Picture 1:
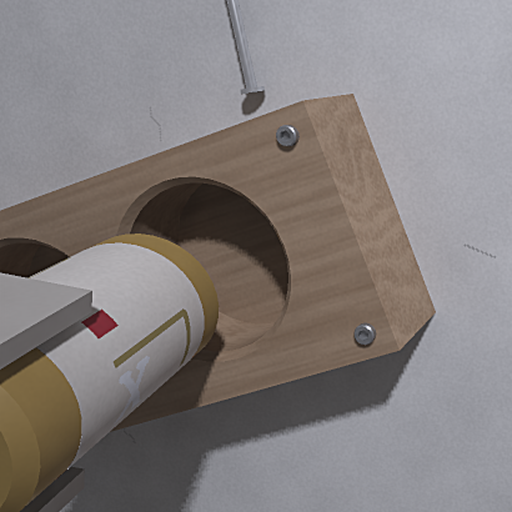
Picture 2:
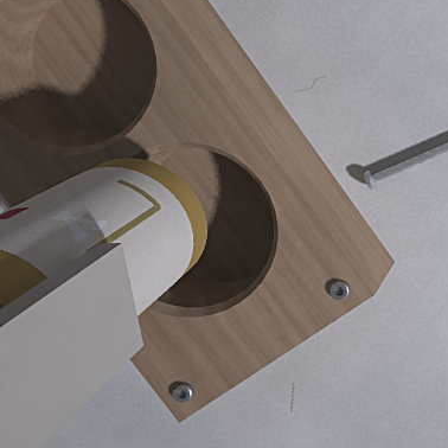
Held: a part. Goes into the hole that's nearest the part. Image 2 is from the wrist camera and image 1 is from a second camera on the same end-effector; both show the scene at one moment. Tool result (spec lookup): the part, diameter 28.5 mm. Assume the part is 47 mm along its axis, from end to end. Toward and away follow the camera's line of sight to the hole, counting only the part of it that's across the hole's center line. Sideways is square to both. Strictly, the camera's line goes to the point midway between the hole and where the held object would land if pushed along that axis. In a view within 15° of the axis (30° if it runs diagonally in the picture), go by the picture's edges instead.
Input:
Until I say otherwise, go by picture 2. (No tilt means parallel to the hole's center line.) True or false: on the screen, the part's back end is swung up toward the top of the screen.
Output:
False
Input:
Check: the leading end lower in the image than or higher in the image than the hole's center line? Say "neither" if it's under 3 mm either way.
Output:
higher
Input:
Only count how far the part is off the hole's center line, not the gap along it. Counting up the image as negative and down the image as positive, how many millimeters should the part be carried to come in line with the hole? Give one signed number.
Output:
+7 mm
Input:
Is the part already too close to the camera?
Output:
No
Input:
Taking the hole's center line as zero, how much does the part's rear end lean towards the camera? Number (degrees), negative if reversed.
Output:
-6
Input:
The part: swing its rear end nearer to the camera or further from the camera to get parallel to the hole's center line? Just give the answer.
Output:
nearer
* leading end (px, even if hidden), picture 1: (153, 296)
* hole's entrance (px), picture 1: (201, 271)
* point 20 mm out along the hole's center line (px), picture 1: (120, 308)
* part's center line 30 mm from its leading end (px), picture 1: (28, 381)
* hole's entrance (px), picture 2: (186, 230)
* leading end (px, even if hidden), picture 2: (145, 218)
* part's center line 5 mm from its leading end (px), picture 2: (129, 228)
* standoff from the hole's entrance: 6 mm
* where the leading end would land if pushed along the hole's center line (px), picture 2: (162, 209)
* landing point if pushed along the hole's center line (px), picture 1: (176, 285)
